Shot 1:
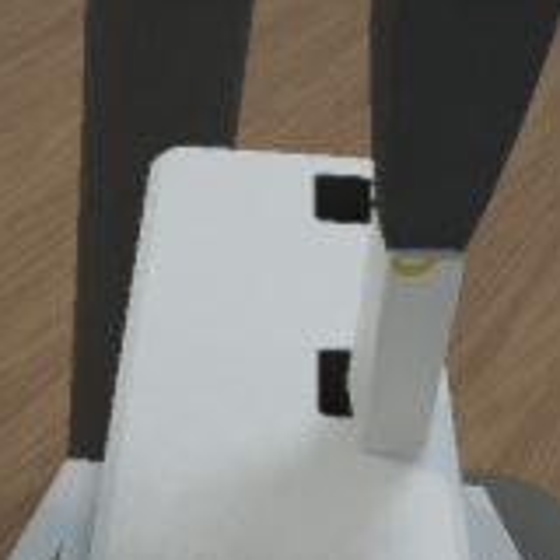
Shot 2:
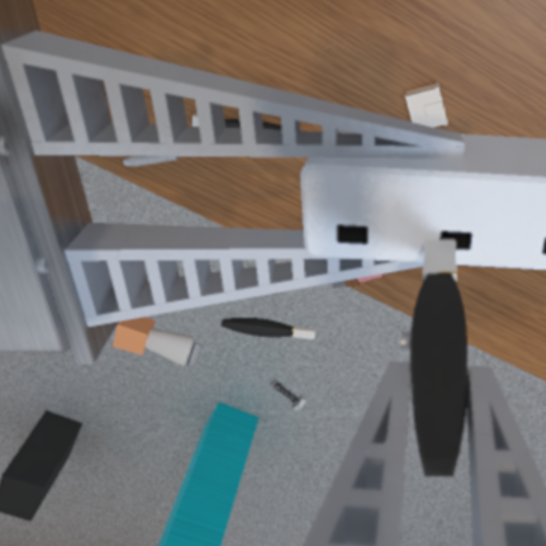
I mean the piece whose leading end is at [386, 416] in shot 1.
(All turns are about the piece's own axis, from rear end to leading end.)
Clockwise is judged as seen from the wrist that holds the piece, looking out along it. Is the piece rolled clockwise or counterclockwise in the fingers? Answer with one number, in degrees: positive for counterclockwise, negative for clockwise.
5.2

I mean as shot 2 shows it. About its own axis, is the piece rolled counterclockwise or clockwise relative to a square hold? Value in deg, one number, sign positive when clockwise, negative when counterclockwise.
-5.2

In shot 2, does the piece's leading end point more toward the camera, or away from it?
away
